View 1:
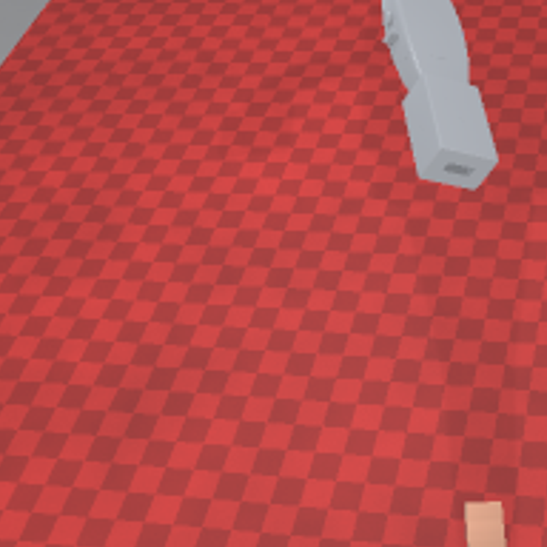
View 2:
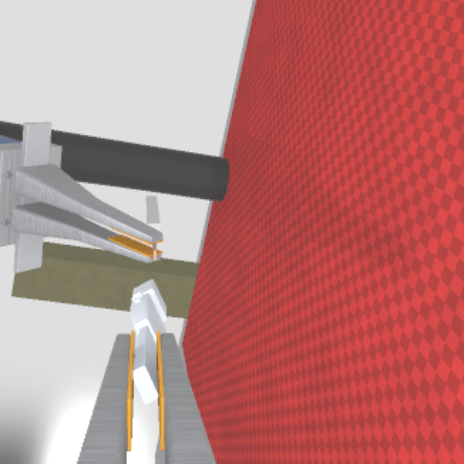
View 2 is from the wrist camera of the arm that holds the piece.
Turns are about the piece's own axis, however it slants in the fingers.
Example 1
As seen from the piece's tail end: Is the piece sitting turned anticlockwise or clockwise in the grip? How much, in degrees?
26° anticlockwise

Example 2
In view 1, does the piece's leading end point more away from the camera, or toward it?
toward
